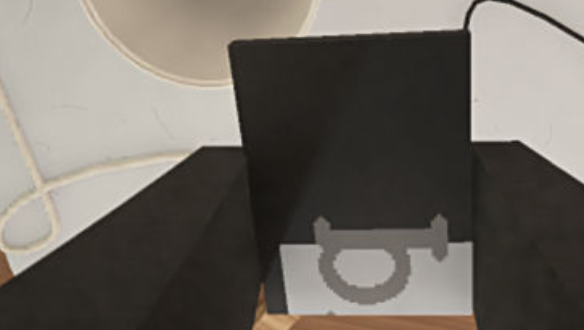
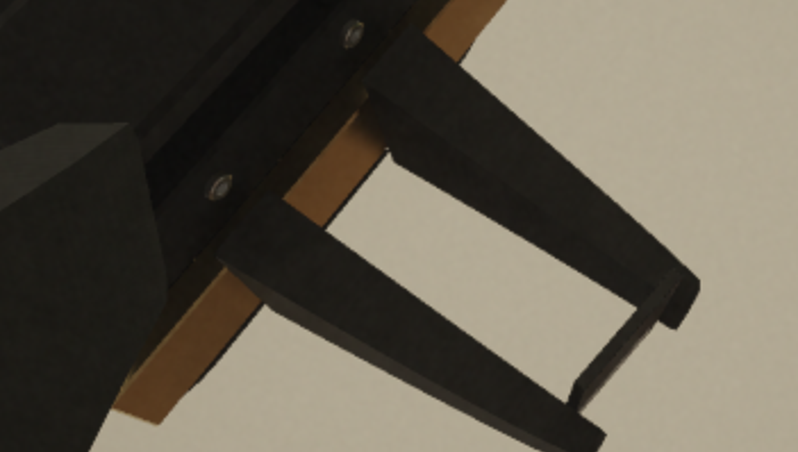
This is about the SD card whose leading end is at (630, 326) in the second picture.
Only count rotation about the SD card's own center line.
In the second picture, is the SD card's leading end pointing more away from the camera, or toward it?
toward
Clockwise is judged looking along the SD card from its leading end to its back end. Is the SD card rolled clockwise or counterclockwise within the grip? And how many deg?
clockwise, 6 deg
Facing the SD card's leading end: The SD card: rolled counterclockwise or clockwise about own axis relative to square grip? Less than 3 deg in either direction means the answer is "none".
clockwise
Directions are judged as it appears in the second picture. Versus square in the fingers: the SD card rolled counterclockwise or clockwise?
clockwise
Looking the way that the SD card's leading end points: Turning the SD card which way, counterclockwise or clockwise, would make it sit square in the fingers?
clockwise
